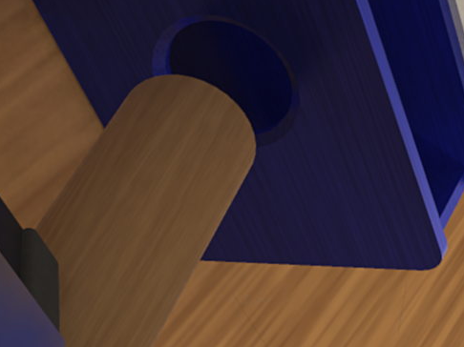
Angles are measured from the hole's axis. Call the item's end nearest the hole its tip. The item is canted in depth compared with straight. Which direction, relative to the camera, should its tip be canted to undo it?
Toward the camera

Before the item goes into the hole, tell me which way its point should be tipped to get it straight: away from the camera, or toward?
Toward

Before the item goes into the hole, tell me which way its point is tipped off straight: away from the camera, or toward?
Away

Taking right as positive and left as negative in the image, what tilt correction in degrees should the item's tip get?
3°
